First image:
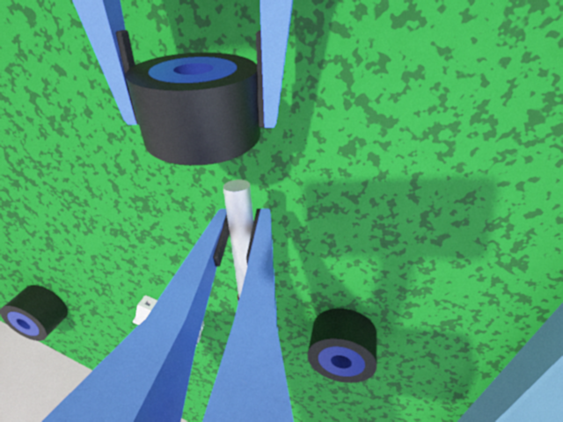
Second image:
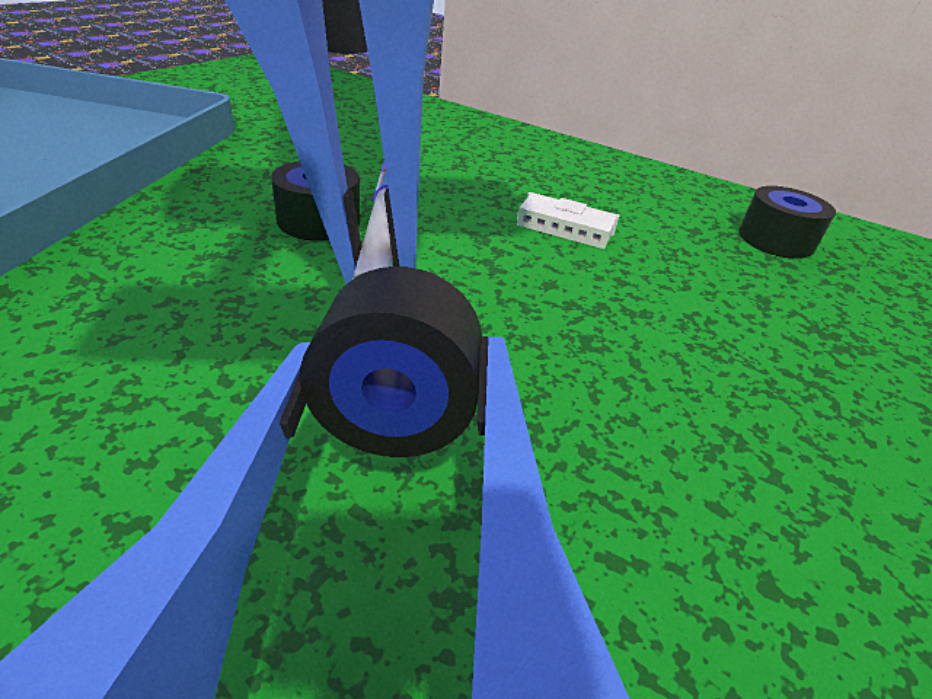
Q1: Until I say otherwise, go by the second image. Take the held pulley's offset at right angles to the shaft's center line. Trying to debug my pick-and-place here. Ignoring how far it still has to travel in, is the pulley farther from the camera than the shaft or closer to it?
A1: Farther
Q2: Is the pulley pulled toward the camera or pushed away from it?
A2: pushed
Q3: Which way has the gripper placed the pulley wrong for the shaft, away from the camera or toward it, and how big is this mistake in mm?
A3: Away from the camera, 1.0 mm.
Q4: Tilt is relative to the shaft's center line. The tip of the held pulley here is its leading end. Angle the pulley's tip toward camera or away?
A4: toward
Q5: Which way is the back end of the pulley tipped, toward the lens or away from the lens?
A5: Toward the lens
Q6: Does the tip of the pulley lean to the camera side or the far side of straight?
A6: It leans to the far side, by 6°.
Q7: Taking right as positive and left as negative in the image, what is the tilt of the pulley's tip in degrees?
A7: 5°
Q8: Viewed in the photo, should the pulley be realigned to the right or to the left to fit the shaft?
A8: Left
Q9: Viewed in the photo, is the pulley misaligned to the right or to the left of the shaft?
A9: Right
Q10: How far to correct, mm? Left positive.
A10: 9.5 mm
